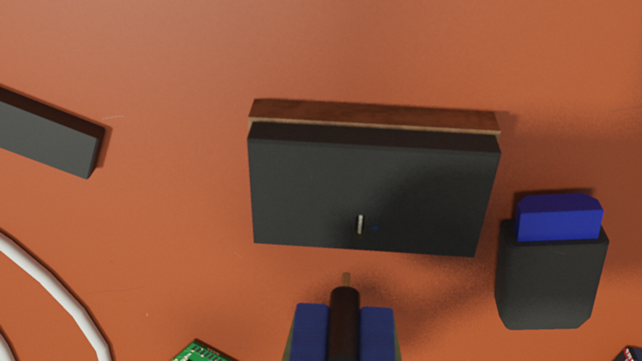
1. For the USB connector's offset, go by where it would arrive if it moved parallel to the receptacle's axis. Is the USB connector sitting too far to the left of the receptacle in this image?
Yes
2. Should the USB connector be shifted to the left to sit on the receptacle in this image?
No
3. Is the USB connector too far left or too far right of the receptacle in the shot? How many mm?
Left, 3.4 mm
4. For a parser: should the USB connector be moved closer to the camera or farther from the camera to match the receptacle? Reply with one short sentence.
It should be moved closer to the camera.
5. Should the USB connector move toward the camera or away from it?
toward
